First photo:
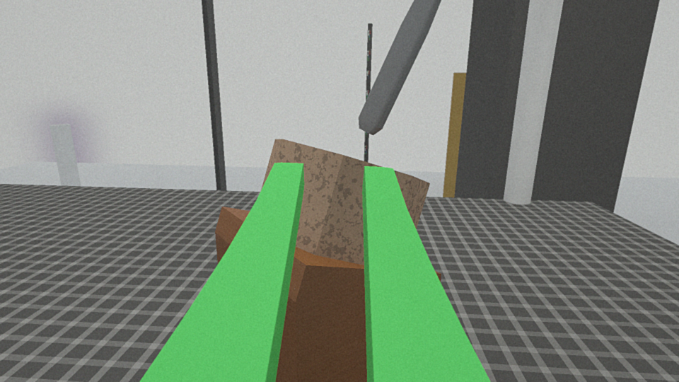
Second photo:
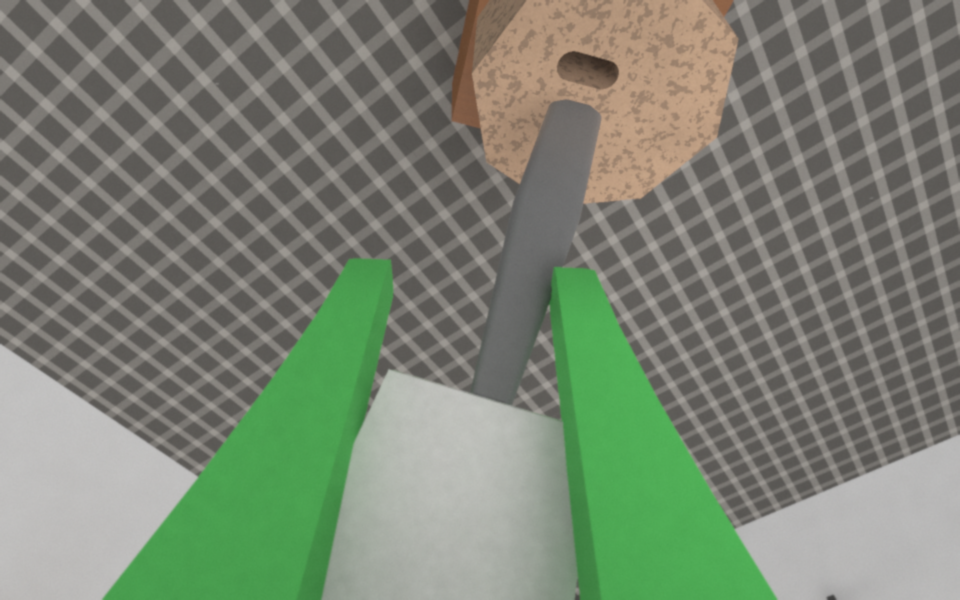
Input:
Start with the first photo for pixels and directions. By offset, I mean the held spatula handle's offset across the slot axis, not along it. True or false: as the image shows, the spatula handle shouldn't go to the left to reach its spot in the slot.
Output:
False

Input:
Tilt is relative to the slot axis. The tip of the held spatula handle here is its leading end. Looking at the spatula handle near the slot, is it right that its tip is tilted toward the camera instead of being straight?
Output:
No

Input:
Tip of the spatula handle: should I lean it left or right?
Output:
Right.
